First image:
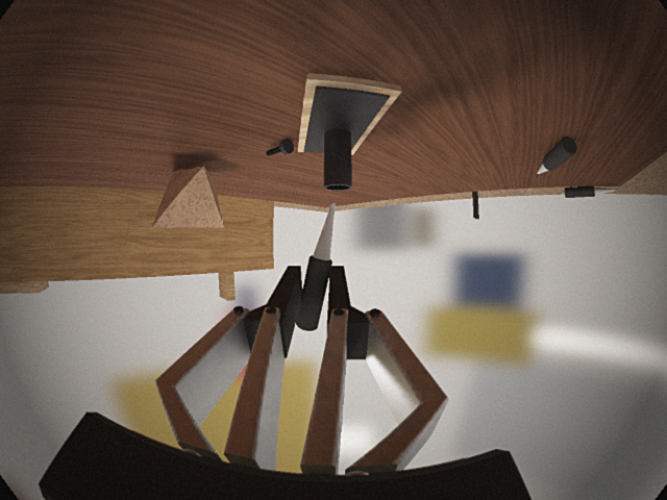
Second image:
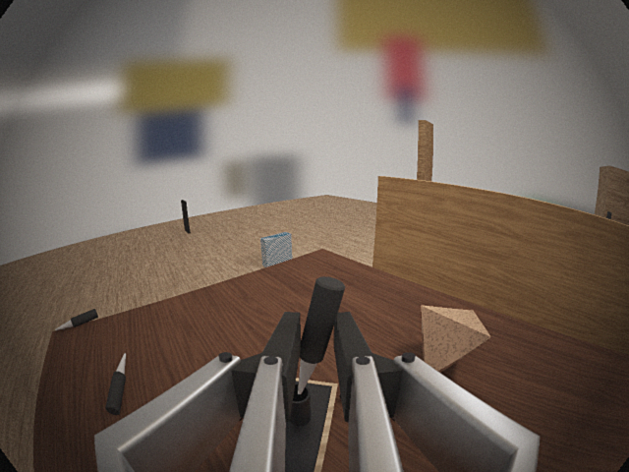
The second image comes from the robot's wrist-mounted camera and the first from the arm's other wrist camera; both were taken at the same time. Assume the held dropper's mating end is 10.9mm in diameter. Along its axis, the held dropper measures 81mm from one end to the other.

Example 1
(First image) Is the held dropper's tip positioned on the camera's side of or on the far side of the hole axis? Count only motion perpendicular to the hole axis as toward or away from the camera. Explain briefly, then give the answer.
The first image: tip at (333,203), hole at (337,187)
The second image: tip at (299,393), hole at (297,392)
Let g be the gap along the axis, d the offset away from the first image's camera, and s the offset to the right in the first image
s ≈ -2.8 mm
In the first image it looks 9.3 mm out along the axis: 0.98 g + 0.22 d = 9.3
In the second image it looks -0.4 mm out along the axis: 0.57 g + 0.82 d + 0.12 s = -0.4
Solving: g = 11.3 mm, d = -7.9 mm
Answer: camera's side

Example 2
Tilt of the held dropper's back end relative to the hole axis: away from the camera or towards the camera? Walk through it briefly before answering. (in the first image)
If it were straight, the held dropper would be seen about 81° from end-on
It's seen about 88° from end-on
Its back end leans 88 - 81 = 7° away from the camera, so its tip points towards the camera
Answer: away

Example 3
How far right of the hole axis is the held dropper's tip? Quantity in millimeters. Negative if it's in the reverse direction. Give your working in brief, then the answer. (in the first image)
Tip at (333,203), hole at (337,187)
Gap along the axis ≈ 11.3 mm
Pushed straight in, it lands at (333,184)
Its miss has a component of 4.5 px left
Scale that way ≈ 1.62 px/mm
Offset = 4.5 / 1.62 = 2.8 mm
Answer: -2.8

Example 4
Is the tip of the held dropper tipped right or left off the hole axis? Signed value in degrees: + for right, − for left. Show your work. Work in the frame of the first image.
Tip at (333,203)
50 mm back along its center line: (315,282)
If it were straight, that would be at (333,286)
The difference has a component of 18.2 px left
At about 1.63 px/mm, that's 18.2 / 1.63 = 11.2 mm
Its back end leans asin(11.2 / 50) = 13° that way, so its tip points right
Answer: +13
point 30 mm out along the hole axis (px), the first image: (338,234)
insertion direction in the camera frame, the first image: [0.00, -1.00, -0.02]
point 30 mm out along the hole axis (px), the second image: (294,366)
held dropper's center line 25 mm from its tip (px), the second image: (307,367)
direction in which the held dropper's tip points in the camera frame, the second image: [-0.22, 0.96, 0.18]
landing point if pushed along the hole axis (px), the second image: (300,402)
